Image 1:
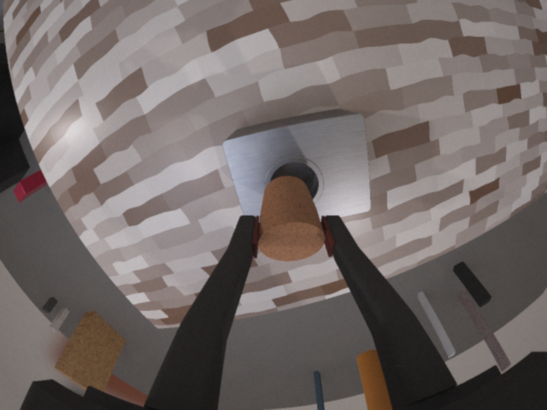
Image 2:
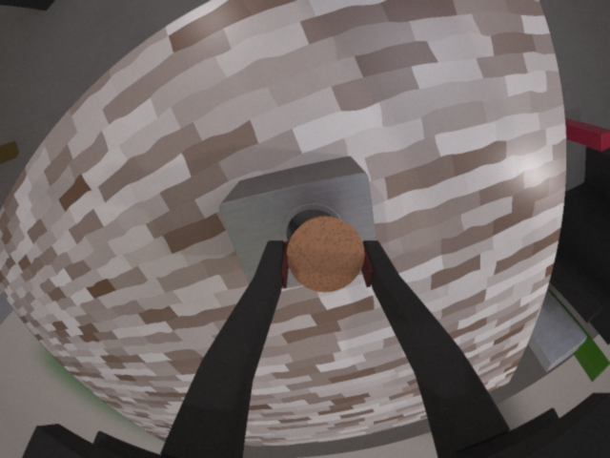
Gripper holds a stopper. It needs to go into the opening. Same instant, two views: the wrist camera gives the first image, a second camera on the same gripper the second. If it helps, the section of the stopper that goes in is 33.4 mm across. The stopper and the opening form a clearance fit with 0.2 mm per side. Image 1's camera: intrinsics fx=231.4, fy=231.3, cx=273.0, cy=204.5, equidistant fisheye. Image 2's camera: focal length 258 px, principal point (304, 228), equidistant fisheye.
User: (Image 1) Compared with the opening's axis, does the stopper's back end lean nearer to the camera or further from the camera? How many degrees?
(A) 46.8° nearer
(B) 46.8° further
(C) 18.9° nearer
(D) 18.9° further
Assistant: D
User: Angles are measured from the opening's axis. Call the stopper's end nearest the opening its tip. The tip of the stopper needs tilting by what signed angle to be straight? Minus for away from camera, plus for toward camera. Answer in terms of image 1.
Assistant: -18.9°
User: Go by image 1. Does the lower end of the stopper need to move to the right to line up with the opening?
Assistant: Yes
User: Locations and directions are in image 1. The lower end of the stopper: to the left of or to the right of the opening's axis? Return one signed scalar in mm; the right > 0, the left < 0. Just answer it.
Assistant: -6
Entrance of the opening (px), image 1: (294, 185)
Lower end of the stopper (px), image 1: (286, 193)
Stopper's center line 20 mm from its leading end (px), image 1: (288, 216)
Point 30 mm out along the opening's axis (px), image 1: (298, 205)
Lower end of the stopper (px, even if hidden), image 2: (323, 240)
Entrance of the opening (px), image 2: (312, 233)
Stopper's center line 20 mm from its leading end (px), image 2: (324, 247)
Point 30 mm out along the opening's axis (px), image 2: (314, 259)
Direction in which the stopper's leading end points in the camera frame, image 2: [0.04, -0.14, 0.99]
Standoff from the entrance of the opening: 10 mm
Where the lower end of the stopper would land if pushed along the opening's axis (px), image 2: (322, 232)
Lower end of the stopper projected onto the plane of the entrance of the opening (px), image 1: (285, 187)
